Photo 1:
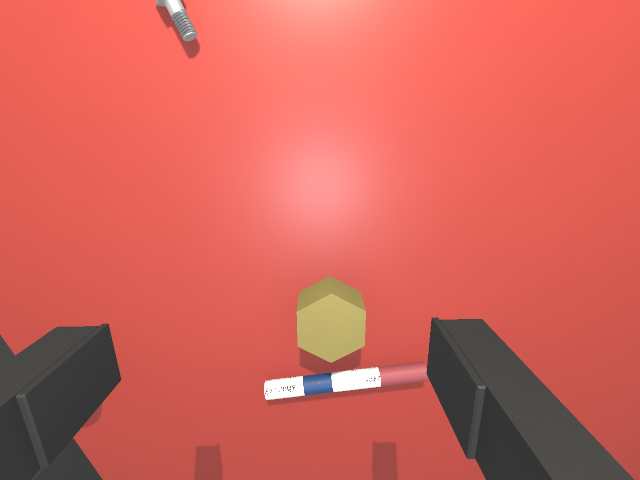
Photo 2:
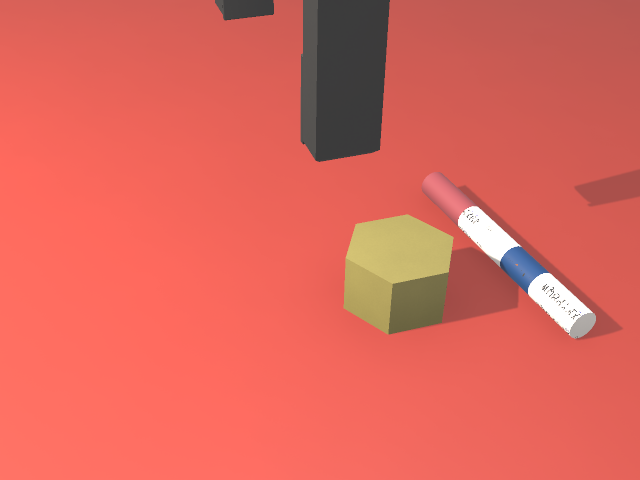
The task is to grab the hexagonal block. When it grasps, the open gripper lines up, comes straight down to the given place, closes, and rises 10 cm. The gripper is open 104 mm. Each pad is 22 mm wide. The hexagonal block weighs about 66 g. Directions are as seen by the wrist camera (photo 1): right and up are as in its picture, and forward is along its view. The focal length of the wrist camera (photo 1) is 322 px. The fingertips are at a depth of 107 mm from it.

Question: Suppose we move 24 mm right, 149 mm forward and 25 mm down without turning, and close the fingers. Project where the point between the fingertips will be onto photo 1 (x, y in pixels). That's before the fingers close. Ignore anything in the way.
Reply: (329, 317)

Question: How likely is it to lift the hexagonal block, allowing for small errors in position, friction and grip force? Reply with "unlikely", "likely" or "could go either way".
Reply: likely

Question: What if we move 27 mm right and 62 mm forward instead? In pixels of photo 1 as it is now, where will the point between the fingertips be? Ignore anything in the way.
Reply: (341, 308)

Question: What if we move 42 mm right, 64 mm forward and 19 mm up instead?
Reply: (368, 271)

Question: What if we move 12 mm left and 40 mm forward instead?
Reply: (258, 319)

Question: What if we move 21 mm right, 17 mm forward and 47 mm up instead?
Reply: (334, 211)
